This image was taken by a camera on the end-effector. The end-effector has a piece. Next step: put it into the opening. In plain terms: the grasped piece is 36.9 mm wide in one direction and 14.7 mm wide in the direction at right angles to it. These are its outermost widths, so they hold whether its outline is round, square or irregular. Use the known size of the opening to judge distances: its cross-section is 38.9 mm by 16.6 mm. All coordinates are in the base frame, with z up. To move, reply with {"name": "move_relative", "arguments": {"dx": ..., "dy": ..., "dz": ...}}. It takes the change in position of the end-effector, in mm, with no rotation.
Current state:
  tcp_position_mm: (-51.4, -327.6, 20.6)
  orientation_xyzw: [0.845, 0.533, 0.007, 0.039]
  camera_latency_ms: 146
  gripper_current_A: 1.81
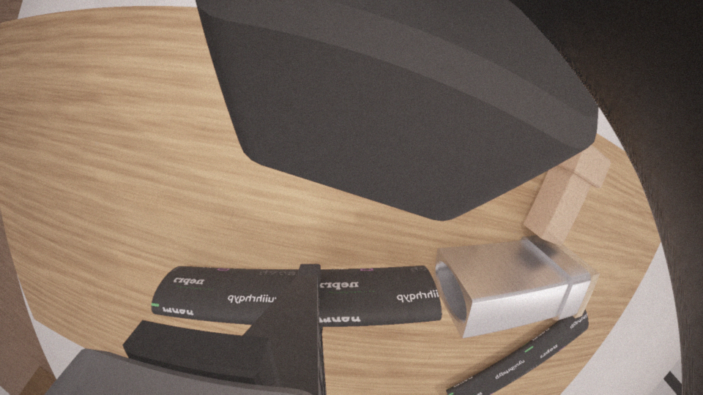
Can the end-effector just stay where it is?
{"name": "move_relative", "arguments": {"dx": 0.0, "dy": 0.0, "dz": 0.0}}
